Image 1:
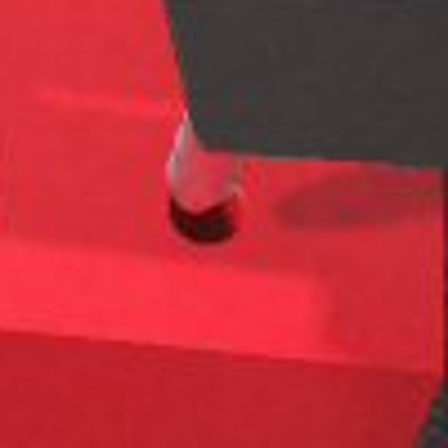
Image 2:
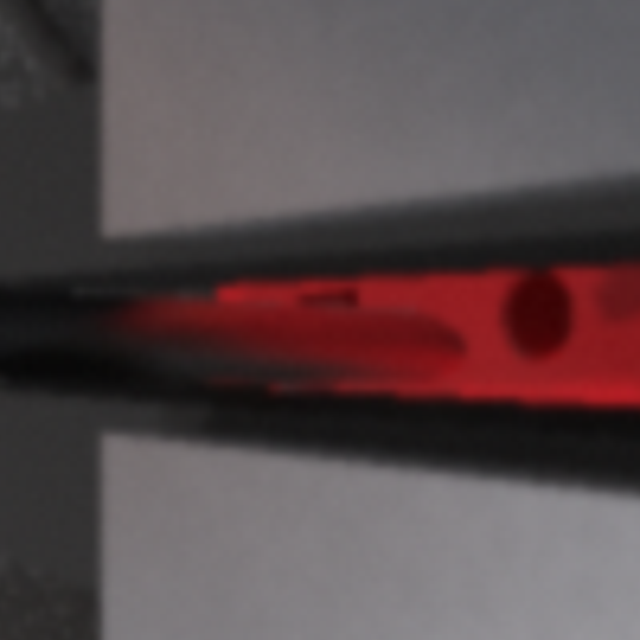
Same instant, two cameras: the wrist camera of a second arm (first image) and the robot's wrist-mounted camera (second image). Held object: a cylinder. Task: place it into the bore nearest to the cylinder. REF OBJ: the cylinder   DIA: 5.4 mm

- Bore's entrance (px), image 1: x=206, y=208
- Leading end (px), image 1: x=193, y=194
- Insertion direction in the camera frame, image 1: [-0.05, 0.59, 0.81]
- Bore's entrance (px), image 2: x=536, y=314
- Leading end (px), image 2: x=447, y=349
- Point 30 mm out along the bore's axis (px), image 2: x=164, y=306
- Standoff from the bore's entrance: 6.4 mm
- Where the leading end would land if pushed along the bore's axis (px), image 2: x=522, y=350
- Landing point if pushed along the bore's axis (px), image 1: x=187, y=233
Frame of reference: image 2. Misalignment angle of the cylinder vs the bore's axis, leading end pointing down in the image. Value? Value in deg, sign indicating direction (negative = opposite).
1
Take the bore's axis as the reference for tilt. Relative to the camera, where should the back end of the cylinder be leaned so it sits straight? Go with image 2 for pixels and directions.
Away from the camera
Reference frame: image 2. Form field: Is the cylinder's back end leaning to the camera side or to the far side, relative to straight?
The back end leans 5° to the camera side.
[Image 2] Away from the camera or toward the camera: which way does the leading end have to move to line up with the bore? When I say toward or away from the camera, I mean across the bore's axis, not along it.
Toward
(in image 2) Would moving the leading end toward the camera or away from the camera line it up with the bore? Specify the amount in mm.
Toward, 1.2 mm
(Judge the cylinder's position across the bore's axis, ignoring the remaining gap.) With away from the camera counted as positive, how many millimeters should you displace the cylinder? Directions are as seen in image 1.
2.5 mm
